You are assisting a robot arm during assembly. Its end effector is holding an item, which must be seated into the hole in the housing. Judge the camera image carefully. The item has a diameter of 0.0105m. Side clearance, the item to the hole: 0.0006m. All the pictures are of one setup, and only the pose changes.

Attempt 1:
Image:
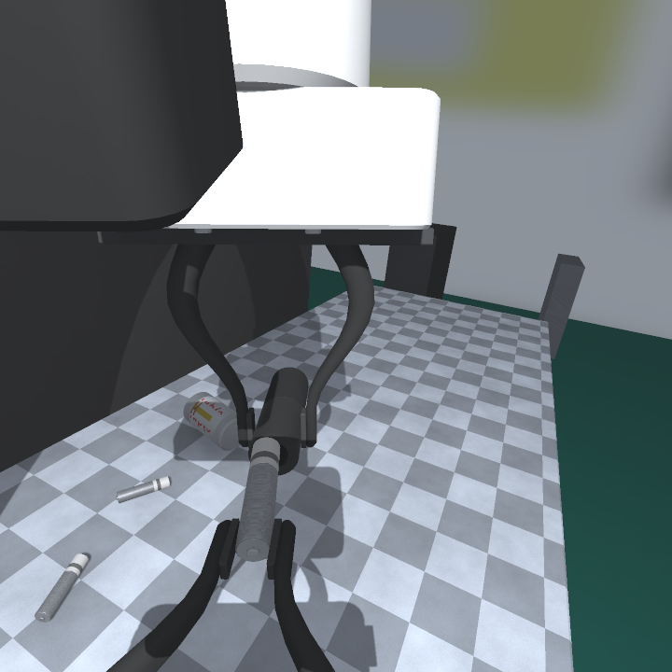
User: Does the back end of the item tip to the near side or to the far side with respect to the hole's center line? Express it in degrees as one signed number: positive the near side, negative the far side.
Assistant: -4
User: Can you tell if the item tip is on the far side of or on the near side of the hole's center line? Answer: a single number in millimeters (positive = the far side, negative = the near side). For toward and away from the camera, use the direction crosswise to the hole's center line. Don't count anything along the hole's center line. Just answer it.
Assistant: -3.4
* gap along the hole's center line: 0.7 mm

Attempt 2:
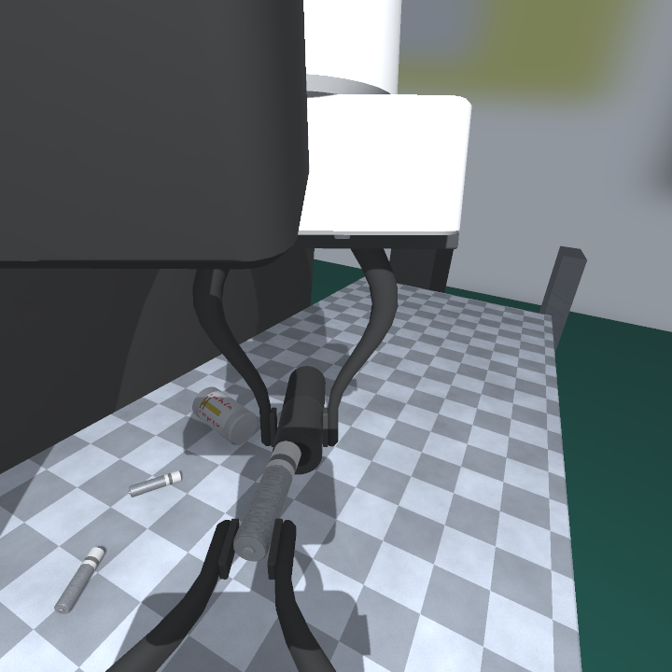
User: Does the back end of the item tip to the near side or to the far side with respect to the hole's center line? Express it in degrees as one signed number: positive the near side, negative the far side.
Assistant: -2
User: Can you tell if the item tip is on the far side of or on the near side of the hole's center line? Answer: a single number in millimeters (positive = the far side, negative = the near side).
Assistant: -3.3
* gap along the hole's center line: 3.2 mm

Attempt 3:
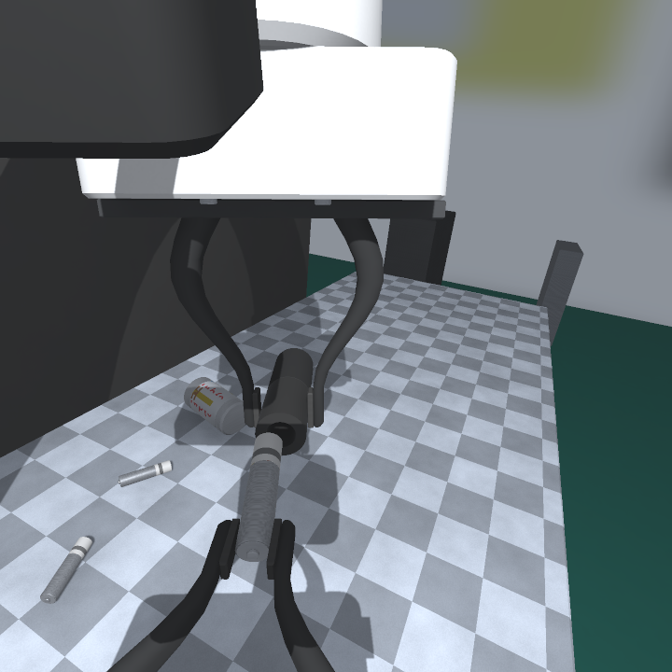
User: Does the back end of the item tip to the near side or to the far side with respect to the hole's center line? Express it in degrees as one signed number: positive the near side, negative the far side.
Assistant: -7
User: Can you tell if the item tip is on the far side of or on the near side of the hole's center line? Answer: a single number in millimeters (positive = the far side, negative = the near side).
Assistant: 2.9
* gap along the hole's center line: 2.1 mm

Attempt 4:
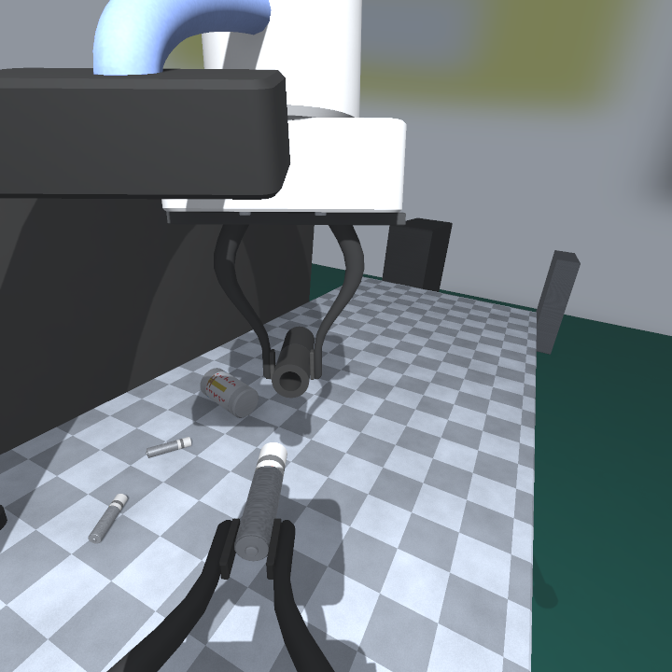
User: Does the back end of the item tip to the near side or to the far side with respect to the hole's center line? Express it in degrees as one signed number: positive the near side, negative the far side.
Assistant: 0
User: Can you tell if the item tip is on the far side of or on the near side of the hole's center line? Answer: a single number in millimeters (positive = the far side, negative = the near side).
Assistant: 0.0
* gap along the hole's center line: 60.9 mm

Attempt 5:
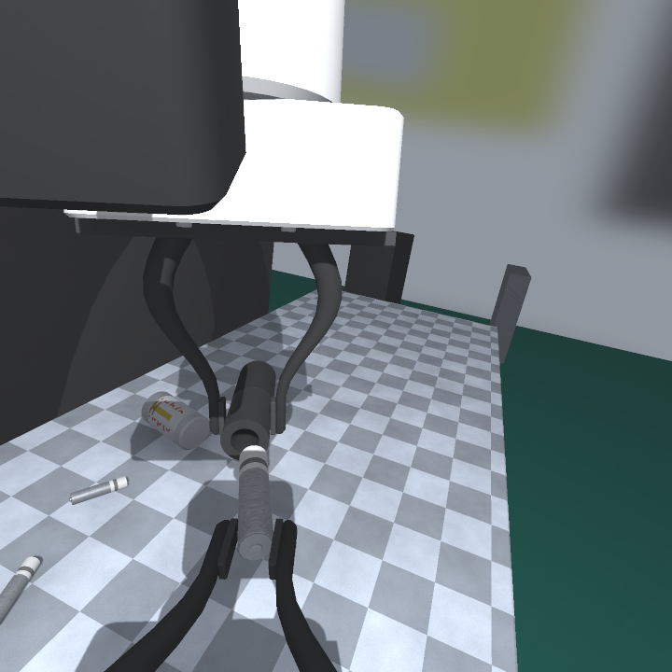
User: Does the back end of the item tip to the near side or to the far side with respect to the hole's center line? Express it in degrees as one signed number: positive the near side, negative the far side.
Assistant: 2
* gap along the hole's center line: 10.7 mm

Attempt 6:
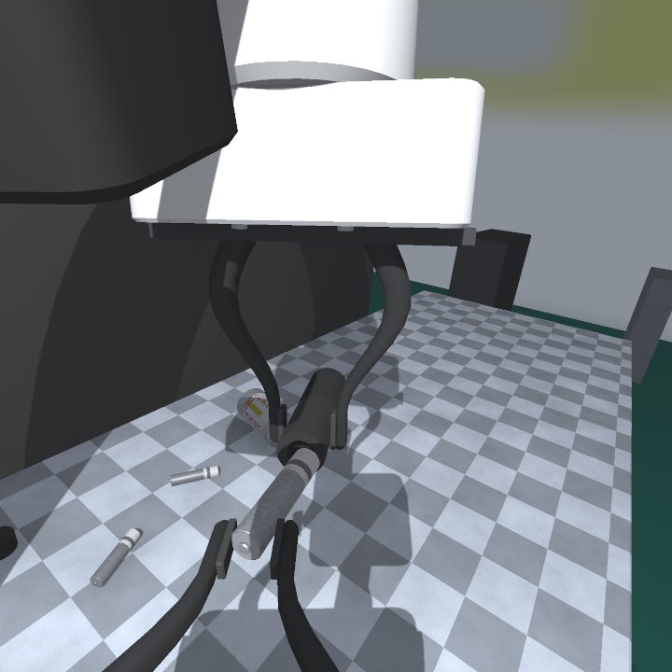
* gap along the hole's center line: 2.0 mm

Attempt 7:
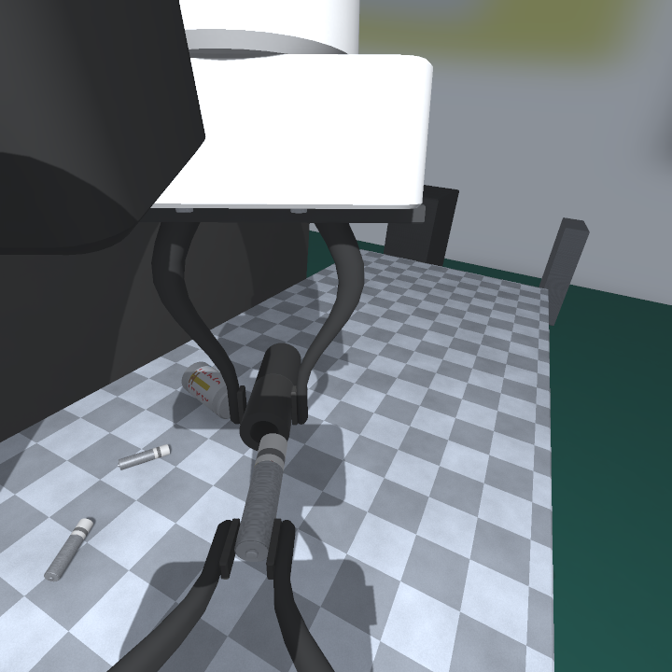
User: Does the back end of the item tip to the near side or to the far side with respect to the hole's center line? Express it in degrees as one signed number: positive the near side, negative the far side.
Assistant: -3
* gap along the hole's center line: 5.8 mm
